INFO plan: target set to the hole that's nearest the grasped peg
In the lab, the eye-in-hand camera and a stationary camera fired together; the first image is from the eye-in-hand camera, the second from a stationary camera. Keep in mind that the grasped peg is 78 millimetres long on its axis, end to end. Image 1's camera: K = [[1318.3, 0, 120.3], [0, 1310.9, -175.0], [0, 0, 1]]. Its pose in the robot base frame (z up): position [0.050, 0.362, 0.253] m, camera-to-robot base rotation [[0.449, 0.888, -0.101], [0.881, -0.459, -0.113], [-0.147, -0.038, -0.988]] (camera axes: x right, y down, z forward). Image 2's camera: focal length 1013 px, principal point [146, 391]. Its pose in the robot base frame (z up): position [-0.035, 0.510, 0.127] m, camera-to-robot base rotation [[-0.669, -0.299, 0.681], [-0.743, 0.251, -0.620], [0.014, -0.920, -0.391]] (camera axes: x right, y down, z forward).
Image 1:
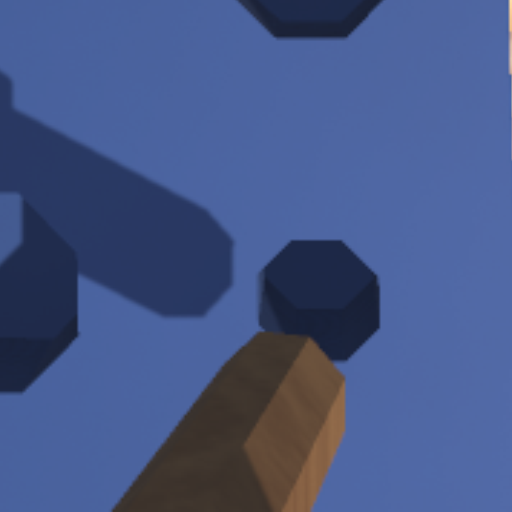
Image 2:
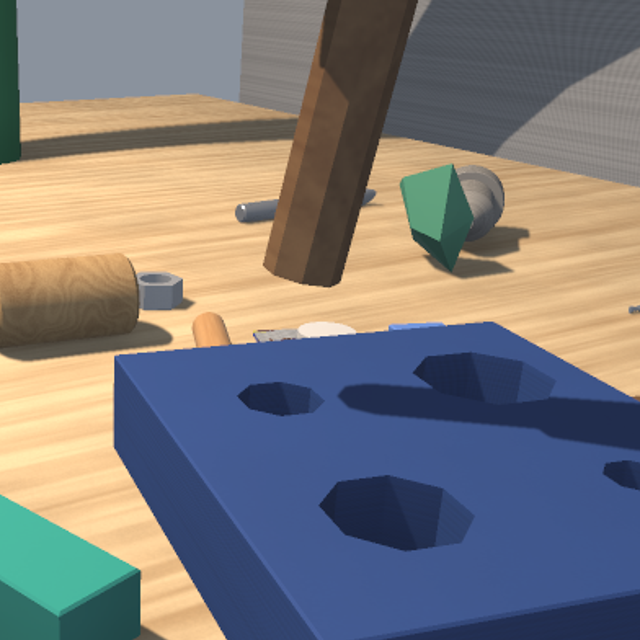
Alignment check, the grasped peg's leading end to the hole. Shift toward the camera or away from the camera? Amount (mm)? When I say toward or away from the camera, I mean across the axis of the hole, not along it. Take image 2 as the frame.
Toward, 6 mm
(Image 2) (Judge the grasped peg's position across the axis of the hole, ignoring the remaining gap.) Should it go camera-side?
Yes.
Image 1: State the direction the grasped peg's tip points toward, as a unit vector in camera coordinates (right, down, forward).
[0.32, 0.07, 0.95]
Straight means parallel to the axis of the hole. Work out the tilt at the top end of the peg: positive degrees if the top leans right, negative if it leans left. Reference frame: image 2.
+10°
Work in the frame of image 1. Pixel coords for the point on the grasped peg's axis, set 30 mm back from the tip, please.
[235, 479]
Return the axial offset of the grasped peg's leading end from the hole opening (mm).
30 mm
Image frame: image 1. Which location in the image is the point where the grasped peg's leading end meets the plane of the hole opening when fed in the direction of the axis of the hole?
[288, 325]
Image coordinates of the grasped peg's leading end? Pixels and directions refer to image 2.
[301, 274]
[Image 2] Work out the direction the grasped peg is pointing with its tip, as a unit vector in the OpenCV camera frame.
[-0.19, 0.91, 0.37]
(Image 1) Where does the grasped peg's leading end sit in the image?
[284, 396]
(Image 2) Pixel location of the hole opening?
[280, 398]
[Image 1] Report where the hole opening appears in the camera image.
[318, 300]
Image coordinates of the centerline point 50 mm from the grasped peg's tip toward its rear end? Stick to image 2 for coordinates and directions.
[356, 60]
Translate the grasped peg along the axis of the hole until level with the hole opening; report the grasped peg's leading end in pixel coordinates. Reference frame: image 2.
[292, 389]
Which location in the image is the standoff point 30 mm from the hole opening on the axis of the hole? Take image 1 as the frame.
[318, 367]
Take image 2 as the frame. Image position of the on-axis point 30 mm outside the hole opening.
[289, 281]
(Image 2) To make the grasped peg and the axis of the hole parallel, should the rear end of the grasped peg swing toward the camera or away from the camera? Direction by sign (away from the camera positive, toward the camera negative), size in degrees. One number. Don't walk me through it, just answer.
-2
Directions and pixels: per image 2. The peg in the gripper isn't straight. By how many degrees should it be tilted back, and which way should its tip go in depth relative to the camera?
2°, tip away from the camera
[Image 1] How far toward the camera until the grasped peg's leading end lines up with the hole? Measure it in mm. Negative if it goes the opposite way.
4
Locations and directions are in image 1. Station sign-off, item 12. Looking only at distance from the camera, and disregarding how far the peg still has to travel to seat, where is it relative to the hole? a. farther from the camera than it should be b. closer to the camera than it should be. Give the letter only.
a
